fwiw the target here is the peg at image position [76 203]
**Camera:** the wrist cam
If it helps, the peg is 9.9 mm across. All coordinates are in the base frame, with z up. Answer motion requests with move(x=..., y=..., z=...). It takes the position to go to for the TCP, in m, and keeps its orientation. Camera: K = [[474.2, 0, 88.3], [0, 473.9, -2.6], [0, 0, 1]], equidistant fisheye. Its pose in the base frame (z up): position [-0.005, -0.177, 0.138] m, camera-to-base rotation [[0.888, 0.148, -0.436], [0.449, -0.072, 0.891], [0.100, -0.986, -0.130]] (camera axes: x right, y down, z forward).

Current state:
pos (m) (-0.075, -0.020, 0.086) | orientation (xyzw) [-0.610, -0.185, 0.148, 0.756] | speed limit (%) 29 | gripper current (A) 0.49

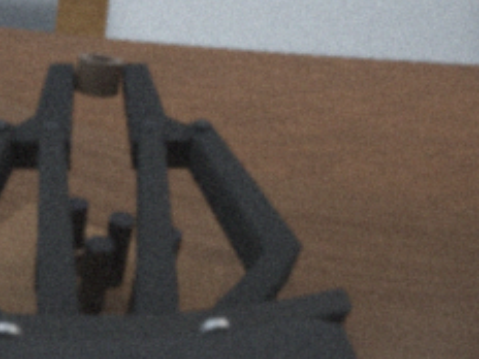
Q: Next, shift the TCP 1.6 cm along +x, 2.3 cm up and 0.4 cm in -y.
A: move(x=-0.059, y=-0.024, z=0.109)
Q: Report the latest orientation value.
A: [-0.610, -0.185, 0.148, 0.756]
